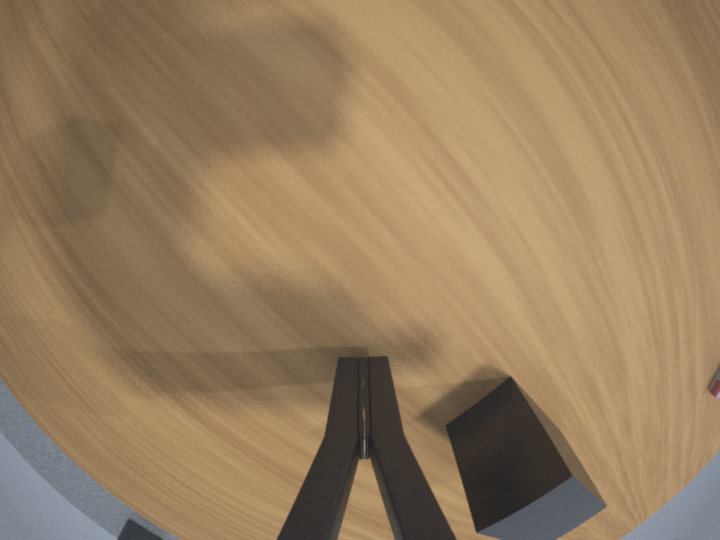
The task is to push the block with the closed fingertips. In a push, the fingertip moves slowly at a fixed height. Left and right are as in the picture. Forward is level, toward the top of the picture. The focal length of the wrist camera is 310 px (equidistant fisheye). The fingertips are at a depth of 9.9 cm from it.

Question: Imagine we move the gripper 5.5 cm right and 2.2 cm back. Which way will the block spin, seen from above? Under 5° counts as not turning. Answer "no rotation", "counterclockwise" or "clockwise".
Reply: clockwise
